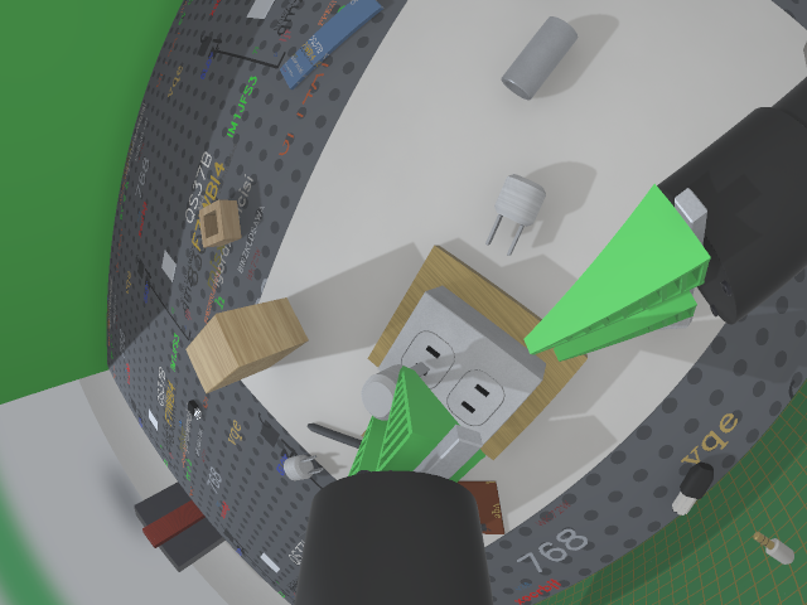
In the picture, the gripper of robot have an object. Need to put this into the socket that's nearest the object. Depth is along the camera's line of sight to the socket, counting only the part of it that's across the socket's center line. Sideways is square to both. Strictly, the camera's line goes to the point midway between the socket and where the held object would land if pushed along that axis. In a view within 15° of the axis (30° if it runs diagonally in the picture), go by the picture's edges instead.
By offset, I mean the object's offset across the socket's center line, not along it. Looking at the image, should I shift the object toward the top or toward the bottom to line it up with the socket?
Shift it toward the top of the image.
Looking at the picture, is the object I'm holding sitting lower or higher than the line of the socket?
lower
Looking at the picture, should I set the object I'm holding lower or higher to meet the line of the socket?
higher
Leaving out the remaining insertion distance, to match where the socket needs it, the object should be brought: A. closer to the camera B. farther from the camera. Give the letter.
A
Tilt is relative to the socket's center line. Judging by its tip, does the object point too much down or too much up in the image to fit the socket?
down
